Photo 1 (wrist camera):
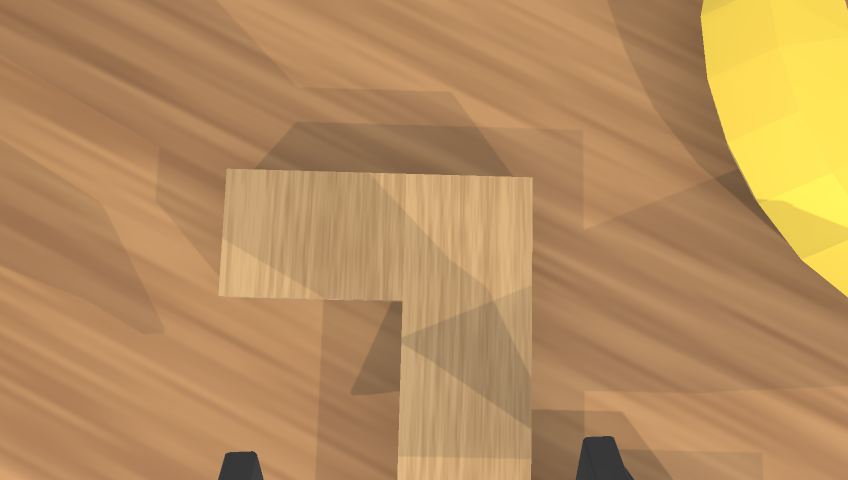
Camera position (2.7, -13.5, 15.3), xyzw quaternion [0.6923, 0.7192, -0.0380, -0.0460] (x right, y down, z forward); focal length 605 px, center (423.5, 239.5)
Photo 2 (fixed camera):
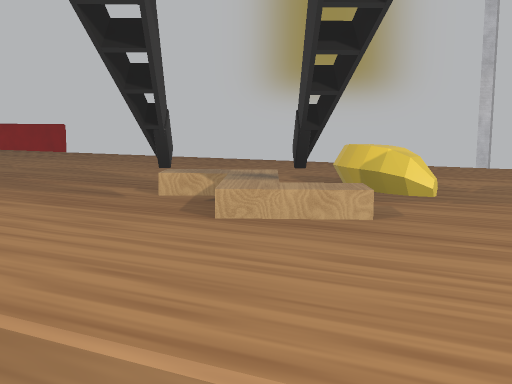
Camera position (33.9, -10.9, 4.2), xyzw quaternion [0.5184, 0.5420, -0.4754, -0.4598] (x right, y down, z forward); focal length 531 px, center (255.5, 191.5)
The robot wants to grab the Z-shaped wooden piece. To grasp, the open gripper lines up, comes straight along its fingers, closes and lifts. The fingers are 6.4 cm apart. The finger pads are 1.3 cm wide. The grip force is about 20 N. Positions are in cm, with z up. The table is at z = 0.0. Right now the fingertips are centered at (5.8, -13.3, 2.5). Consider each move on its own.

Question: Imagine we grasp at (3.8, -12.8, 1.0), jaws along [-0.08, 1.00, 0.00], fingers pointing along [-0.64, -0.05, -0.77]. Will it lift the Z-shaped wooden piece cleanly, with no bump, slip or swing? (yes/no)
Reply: yes

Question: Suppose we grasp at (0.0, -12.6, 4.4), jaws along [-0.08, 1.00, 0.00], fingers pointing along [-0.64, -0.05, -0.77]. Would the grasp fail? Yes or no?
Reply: Yes

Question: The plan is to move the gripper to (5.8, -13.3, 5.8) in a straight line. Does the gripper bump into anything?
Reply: No

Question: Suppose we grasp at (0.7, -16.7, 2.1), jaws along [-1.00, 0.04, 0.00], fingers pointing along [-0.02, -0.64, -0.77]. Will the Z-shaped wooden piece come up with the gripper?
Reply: No

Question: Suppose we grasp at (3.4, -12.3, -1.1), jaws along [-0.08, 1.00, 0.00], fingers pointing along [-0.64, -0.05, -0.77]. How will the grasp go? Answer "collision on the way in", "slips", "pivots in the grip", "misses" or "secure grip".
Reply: collision on the way in

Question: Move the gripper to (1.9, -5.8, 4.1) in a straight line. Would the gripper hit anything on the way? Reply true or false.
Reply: false
